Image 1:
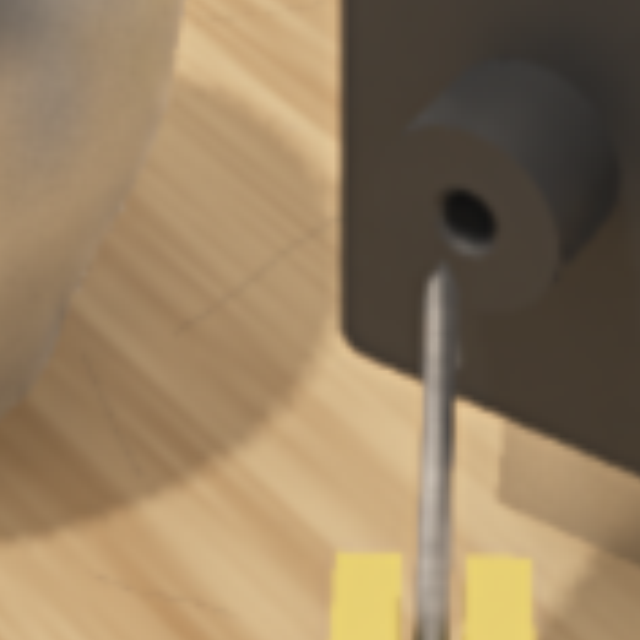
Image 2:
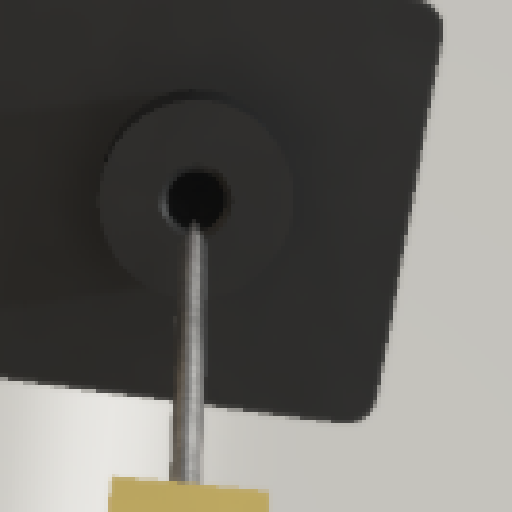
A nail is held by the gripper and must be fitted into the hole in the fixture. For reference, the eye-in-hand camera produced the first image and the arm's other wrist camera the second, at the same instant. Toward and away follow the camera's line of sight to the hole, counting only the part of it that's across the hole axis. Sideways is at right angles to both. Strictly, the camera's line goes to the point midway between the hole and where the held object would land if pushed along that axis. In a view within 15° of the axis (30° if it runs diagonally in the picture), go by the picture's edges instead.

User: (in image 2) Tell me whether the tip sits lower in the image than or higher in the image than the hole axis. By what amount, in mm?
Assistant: Lower, 1.2 mm

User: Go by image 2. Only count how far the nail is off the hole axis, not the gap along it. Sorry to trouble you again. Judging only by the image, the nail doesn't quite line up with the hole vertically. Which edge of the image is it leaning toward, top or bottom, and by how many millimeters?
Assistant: Bottom, 1.2 mm

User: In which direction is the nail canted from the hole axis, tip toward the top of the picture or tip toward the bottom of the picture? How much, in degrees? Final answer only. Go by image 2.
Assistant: Up, 29°

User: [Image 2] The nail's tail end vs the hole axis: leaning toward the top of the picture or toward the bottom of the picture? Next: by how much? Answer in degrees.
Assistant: Down, 29°

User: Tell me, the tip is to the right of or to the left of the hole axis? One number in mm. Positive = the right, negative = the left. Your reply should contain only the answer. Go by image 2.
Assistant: -0.2

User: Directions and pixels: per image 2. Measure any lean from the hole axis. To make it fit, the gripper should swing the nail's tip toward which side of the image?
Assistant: Left

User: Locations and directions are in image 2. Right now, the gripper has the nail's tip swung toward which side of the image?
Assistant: Right
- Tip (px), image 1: [444, 263]
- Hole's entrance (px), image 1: [465, 222]
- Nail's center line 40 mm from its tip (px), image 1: [432, 593]
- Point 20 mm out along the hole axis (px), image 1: [345, 350]
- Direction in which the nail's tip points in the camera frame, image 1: [0.04, -0.79, 0.61]
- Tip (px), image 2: [194, 222]
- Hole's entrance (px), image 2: [195, 201]
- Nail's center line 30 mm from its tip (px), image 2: [187, 444]
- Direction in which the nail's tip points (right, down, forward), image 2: [0.04, -0.79, 0.61]
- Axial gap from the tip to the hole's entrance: 5.8 mm
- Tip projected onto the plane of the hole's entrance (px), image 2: [193, 213]
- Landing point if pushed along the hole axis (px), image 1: [477, 227]

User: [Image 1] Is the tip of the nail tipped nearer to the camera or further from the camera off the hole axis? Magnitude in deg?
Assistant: Further, 18°
